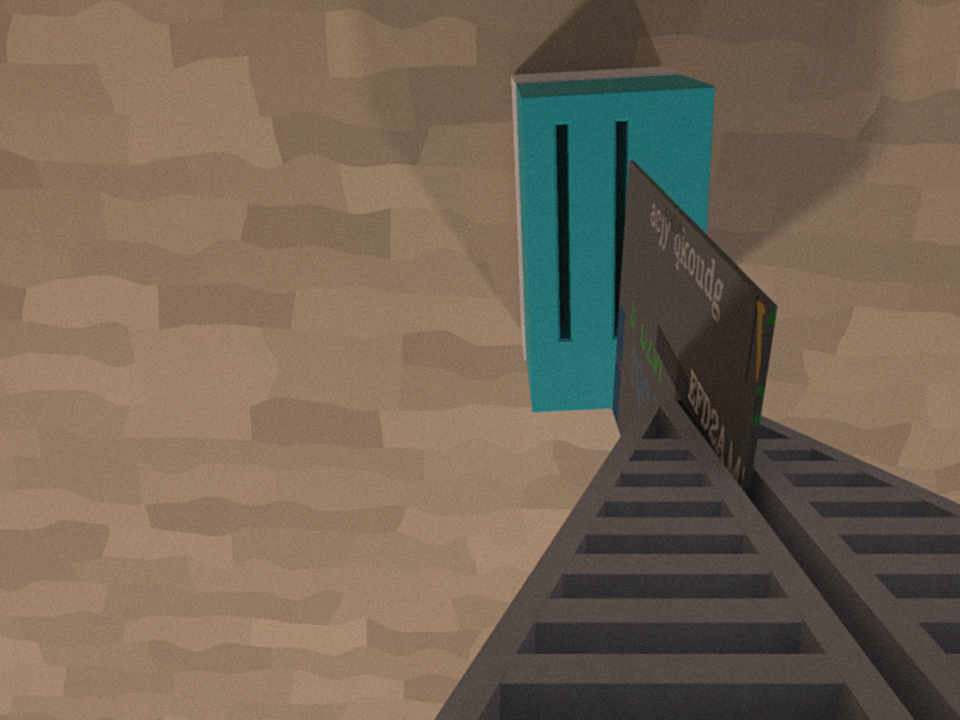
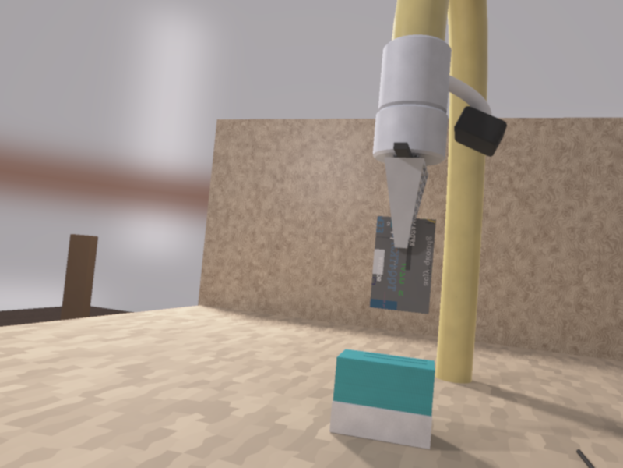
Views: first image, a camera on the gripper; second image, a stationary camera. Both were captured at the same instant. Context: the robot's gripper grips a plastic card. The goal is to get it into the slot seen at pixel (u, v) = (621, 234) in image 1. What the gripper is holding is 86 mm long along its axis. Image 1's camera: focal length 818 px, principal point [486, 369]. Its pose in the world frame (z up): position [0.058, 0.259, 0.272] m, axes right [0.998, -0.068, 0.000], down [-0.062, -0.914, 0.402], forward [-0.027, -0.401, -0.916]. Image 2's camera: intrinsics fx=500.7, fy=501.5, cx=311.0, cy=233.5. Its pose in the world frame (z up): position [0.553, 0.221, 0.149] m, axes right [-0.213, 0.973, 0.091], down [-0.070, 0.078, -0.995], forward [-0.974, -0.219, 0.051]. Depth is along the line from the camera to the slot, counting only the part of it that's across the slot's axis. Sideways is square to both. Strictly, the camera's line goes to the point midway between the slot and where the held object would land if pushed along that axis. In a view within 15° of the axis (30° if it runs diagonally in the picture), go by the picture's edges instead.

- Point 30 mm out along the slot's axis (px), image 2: [397, 326]
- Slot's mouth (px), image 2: [395, 360]
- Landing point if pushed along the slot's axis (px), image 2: [394, 358]
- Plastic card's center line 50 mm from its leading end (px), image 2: [403, 256]
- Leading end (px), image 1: [622, 292]
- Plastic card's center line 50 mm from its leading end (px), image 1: [672, 396]

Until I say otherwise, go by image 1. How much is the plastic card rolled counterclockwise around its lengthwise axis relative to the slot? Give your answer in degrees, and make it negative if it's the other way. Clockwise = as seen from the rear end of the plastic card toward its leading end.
-3
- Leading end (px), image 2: [398, 310]
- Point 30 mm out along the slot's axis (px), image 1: [641, 268]

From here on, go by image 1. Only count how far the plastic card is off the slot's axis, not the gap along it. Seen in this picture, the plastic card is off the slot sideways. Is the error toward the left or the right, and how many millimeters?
Toward the left, 6 mm
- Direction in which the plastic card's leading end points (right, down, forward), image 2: [-0.09, 0.99, -0.05]
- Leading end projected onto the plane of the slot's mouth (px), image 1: [596, 239]
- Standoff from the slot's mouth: 44 mm
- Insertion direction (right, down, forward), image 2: [-0.09, 0.99, -0.05]
